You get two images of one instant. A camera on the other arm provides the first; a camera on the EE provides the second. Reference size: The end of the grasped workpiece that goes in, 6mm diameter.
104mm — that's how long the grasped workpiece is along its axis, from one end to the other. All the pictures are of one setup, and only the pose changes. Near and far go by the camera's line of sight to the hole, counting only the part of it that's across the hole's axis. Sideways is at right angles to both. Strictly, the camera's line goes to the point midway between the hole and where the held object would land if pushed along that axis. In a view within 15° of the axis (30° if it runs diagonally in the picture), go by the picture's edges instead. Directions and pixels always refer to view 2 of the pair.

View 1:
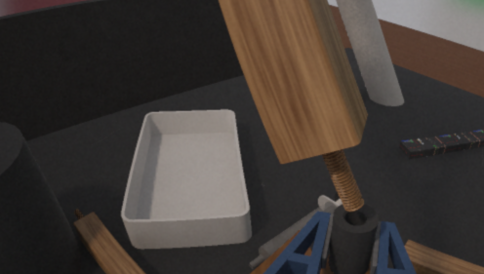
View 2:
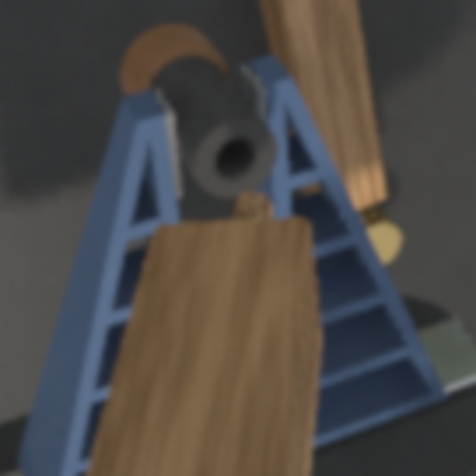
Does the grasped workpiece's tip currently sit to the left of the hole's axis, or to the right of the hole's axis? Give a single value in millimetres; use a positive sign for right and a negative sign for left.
-2
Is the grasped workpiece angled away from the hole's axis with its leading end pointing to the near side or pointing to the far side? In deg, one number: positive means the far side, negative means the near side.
18.1
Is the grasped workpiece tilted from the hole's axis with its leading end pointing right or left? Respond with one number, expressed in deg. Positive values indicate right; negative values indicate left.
21.2

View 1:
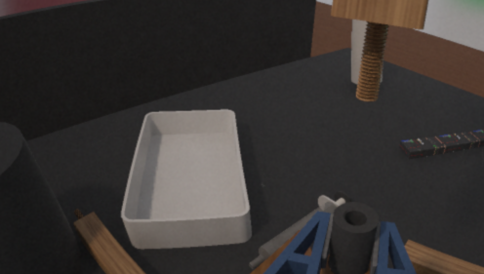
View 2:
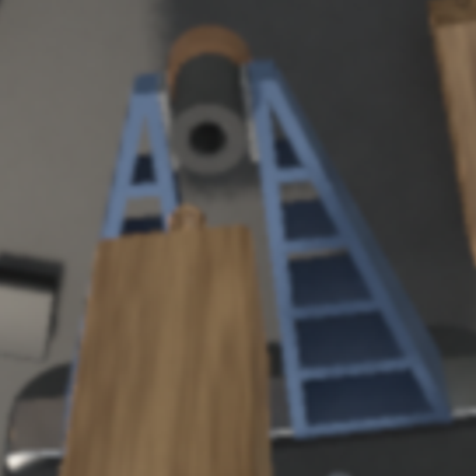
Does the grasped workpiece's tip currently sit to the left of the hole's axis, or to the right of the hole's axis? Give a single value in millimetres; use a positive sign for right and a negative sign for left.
-3
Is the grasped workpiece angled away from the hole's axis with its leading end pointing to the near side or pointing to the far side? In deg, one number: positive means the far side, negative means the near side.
2.3
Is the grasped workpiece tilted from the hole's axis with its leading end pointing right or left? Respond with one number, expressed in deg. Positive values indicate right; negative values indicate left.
0.5
